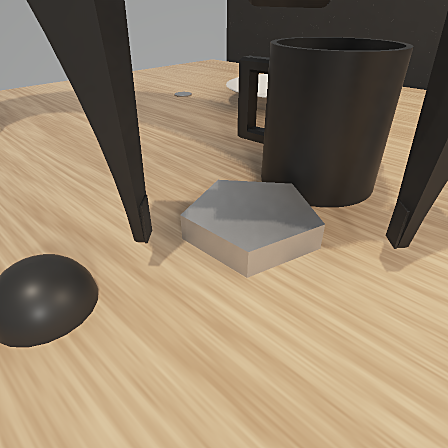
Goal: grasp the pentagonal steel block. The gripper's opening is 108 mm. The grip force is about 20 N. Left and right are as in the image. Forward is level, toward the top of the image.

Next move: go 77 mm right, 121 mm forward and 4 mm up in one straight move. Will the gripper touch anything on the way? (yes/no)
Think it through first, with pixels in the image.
Path of the gripper's tip: (268, 239) to (353, 139)
Height above the table: 18 mm to 22 mm
After 114 mm, a finger hits the mug at (265, 125).
Answer: yes
